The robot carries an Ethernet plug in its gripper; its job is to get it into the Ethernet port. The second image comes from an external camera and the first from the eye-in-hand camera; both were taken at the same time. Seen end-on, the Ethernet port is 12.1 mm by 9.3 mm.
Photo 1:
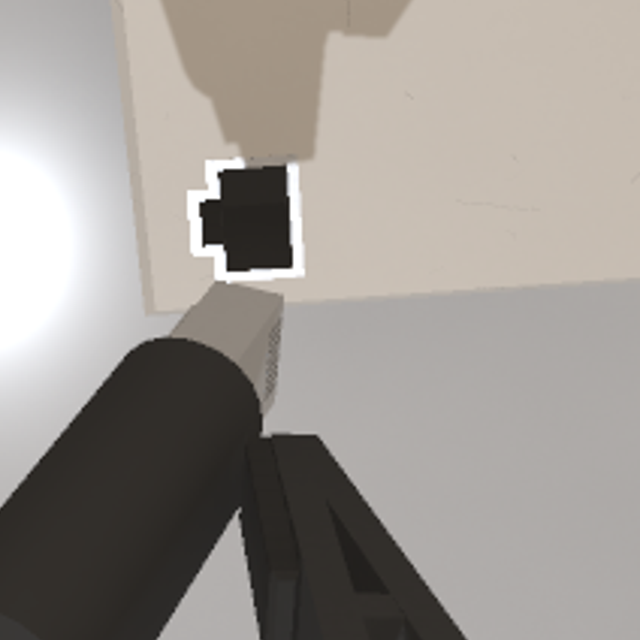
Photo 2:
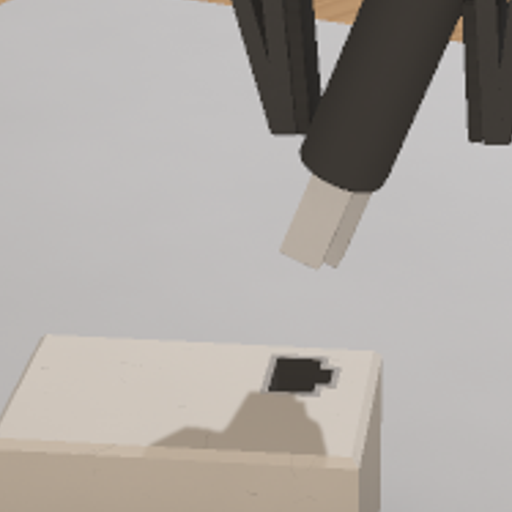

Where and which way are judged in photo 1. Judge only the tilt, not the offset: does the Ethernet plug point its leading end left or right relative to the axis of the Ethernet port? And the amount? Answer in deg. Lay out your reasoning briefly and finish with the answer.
Leading end at [246, 339]
30 mm back along its center line: [120, 516]
If it were straight, that would be at [260, 541]
The difference has a component of 138.6 px left
At about 12.67 px/mm, that's 138.6 / 12.67 = 10.9 mm
Its back end leans asin(10.9 / 30) = 21° that way, so its leading end points right
Answer: 21° right
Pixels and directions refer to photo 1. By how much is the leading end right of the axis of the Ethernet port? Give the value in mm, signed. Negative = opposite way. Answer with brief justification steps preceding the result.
Leading end at [246, 339], Ethernet port at [255, 219]
Gap along the axis ≈ 21.3 mm
Pushed straight in, it lands at [239, 232]
Its miss has a component of 17.3 px left
Scale that way ≈ 9.64 px/mm
Offset = 17.3 / 9.64 = 1.8 mm
Answer: -1.8
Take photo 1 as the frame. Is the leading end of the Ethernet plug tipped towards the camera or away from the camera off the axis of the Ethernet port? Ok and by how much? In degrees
3° away
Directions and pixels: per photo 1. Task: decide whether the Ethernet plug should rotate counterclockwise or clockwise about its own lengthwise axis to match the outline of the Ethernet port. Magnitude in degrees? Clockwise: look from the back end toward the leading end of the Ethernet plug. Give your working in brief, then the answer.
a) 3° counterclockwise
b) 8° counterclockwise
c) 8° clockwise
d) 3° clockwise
Across its leading end, its midline runs from [202, 328] to [291, 350]
Matched to the Ethernet port, that would run from [202, 334] to [291, 345]
So it's rolled about 8° clockwise
Answer: b
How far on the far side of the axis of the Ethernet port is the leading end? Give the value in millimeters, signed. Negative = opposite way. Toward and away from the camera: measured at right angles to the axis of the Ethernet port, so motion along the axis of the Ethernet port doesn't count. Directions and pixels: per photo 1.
1.4
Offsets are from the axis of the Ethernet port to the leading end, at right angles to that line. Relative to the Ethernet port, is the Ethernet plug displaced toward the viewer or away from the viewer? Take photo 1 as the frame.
Away from the viewer
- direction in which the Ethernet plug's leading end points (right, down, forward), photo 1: [0.42, -0.41, 0.81]
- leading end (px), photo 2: [307, 247]
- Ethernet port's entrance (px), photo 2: [295, 375]
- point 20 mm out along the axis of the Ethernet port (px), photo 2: [294, 257]
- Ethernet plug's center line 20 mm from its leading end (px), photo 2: [355, 137]
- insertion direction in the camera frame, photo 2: [-0.01, 0.91, 0.42]
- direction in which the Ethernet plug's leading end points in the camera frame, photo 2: [-0.36, 0.80, 0.47]
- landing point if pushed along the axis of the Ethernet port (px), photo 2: [307, 372]
